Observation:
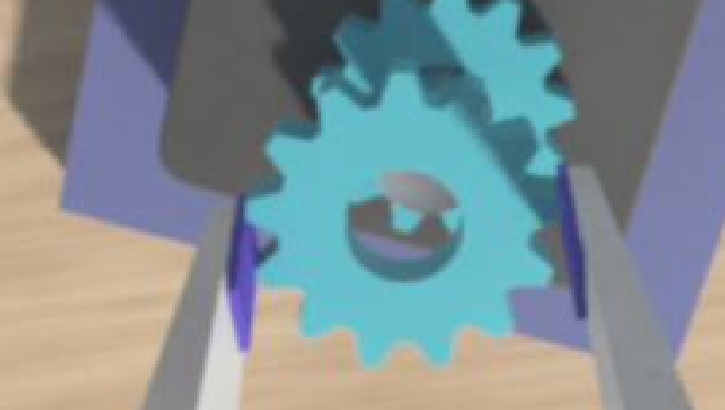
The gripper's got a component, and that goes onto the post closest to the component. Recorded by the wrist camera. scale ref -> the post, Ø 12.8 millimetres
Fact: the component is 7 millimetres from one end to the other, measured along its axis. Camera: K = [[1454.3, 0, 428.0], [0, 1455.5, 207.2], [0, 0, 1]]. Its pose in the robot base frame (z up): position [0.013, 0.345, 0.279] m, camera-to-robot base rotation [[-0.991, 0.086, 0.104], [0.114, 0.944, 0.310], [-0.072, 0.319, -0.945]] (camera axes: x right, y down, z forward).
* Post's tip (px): (428, 165)
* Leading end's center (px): (404, 205)
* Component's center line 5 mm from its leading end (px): (403, 220)
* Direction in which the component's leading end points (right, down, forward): [-0.01, -0.34, 0.94]
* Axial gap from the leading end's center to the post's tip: 5.3 mm
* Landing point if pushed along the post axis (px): (408, 191)
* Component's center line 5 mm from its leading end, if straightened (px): (400, 219)
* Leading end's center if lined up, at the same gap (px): (425, 178)
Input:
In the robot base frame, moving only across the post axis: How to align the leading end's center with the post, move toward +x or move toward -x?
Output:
-x
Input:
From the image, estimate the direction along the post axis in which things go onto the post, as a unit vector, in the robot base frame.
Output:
[0.00, 0.00, -1.00]
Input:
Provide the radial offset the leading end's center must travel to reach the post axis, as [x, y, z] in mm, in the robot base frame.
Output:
[-2.9, -3.1, 0.0]
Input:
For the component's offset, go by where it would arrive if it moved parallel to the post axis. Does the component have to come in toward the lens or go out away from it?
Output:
in
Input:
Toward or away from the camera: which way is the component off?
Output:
Away from the camera
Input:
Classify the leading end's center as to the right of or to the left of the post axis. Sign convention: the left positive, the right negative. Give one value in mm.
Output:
1.6
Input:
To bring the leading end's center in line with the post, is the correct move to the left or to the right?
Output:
Right
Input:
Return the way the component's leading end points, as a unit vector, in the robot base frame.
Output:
[0.08, -0.03, -1.00]
